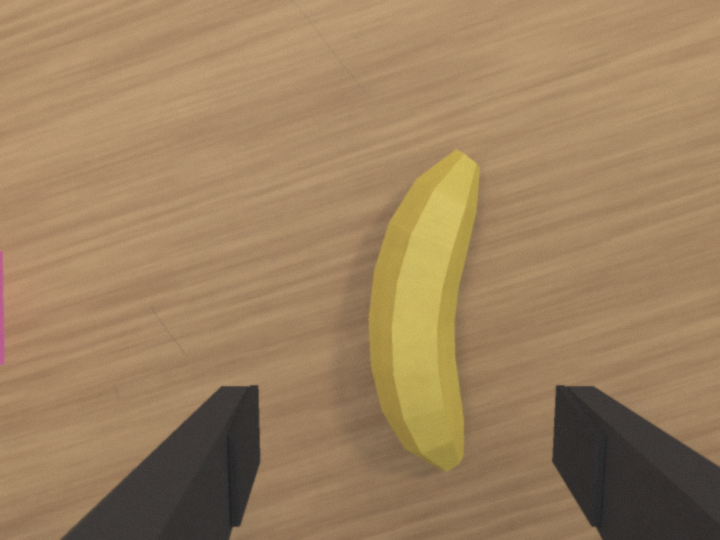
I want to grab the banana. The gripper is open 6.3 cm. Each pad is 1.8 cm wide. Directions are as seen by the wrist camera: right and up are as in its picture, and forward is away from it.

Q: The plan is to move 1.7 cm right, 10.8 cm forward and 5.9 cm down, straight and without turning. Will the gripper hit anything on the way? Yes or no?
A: No

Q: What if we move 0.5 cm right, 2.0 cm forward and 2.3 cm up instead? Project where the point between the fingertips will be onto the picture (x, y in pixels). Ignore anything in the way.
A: (421, 309)
